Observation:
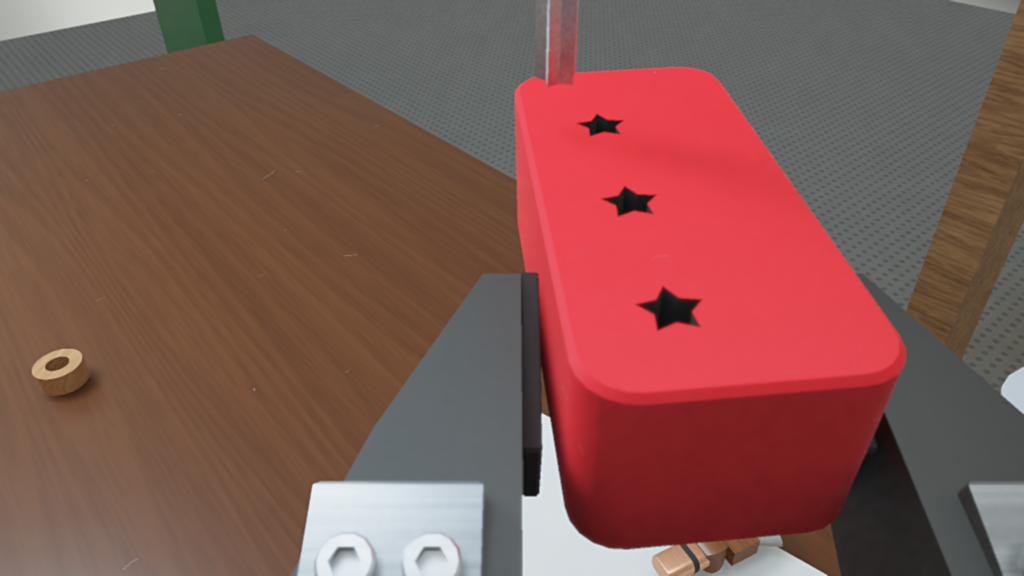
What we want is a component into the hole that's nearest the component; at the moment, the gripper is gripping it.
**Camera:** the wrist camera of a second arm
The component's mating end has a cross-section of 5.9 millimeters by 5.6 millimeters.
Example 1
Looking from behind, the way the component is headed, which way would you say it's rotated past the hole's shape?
Counterclockwise.

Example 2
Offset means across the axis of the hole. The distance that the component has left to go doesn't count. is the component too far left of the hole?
yes

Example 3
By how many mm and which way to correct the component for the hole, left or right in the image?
6.6 mm right

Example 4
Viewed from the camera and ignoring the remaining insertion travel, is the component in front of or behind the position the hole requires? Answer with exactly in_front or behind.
in_front

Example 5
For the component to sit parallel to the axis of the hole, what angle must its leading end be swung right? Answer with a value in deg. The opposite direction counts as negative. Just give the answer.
1

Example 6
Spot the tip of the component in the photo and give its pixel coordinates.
(556, 79)

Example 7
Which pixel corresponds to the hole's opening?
(601, 125)

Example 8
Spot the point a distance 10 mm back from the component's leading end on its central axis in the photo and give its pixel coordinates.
(558, 7)

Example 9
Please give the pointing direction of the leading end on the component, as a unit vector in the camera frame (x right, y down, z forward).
[0.00, 0.78, 0.63]

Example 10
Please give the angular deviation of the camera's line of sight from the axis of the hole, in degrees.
62 deg

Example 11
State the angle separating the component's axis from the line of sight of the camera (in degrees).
66 deg

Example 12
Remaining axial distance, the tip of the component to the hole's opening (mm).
7.6 mm

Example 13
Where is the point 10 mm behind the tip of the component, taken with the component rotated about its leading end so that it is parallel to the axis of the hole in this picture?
(557, 7)

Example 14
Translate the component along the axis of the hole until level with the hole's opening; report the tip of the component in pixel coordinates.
(555, 128)
